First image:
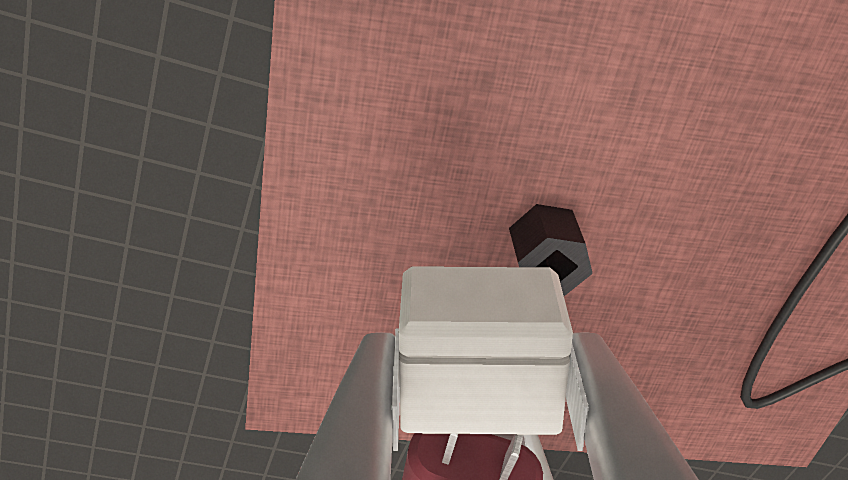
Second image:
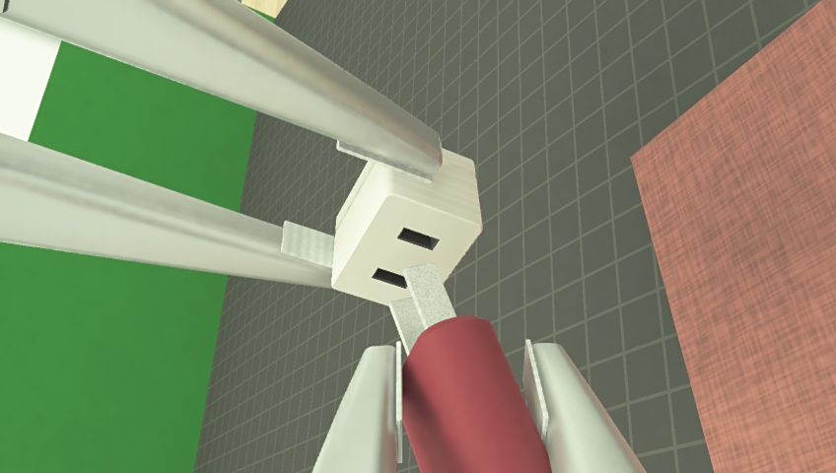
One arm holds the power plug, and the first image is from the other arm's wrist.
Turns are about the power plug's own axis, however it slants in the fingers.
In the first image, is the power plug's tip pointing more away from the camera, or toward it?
toward

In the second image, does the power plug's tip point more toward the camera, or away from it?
away

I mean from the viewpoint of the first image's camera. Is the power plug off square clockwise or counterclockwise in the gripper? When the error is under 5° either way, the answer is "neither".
counterclockwise
